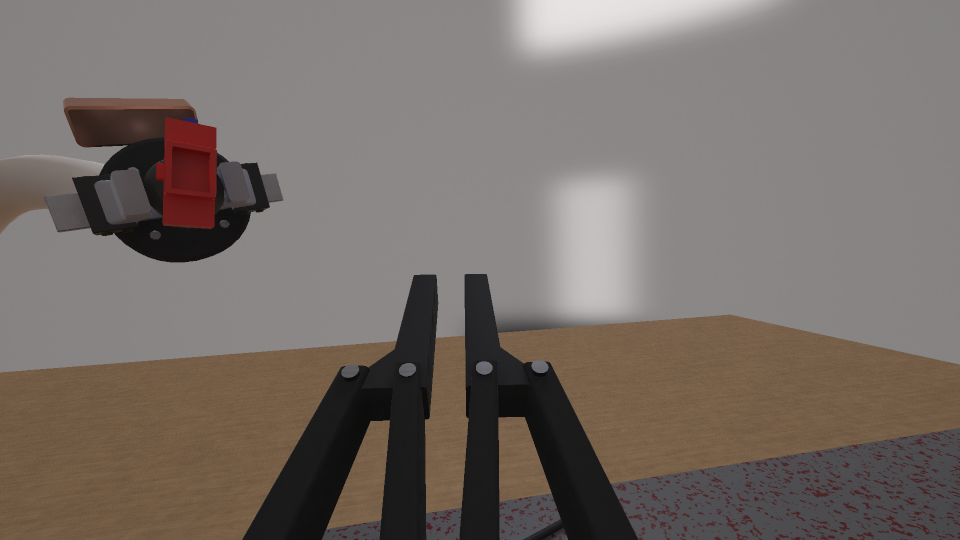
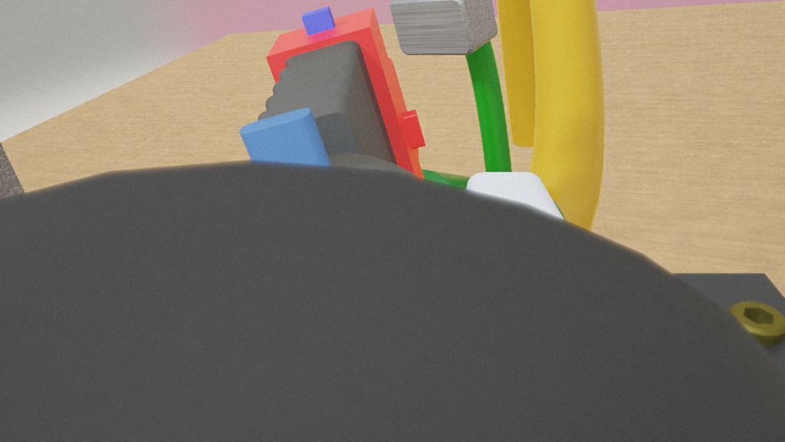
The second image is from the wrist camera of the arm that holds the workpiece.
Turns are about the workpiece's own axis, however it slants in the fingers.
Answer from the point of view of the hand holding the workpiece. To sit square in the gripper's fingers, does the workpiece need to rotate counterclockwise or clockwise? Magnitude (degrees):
clockwise, 16°
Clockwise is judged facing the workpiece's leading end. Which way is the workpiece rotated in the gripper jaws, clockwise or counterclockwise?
clockwise
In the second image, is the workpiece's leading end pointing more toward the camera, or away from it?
away
